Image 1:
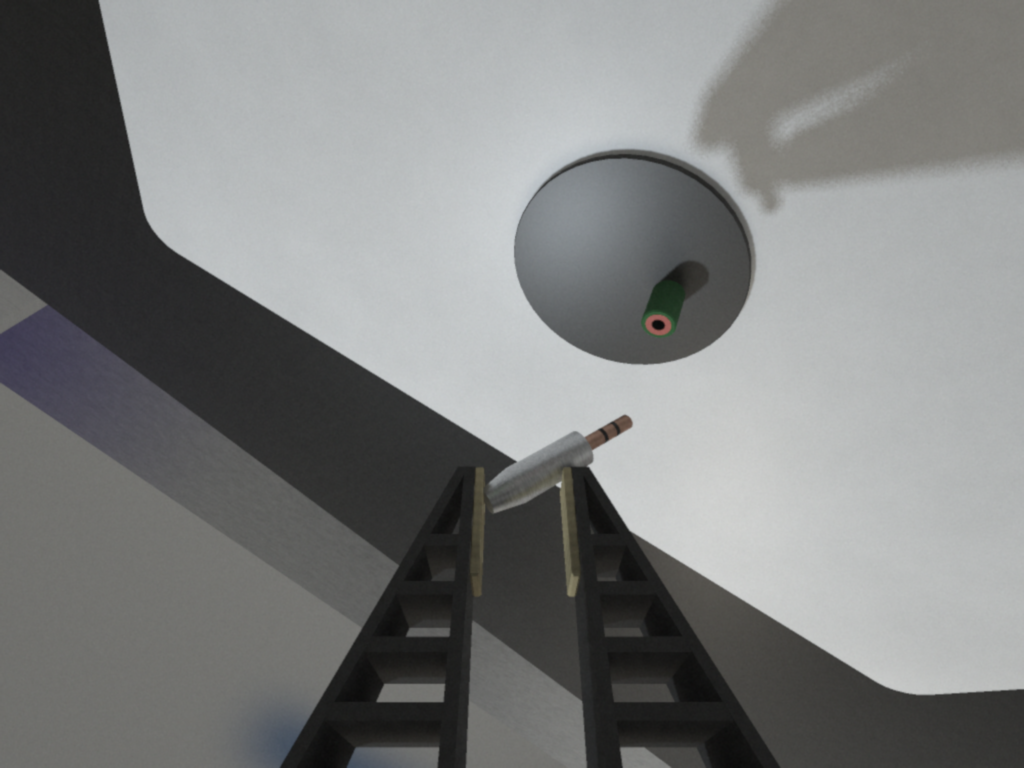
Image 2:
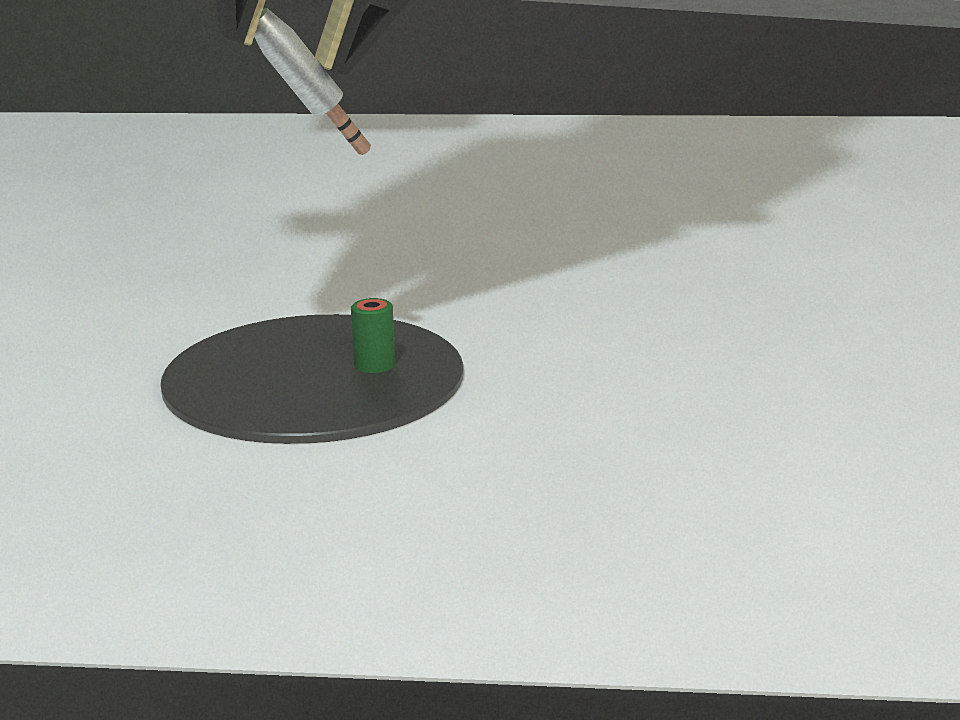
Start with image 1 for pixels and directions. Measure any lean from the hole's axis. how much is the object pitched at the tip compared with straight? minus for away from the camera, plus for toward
+2°
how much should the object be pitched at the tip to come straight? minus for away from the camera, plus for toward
-2°
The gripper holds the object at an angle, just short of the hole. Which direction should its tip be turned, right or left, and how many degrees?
Left, 34 degrees
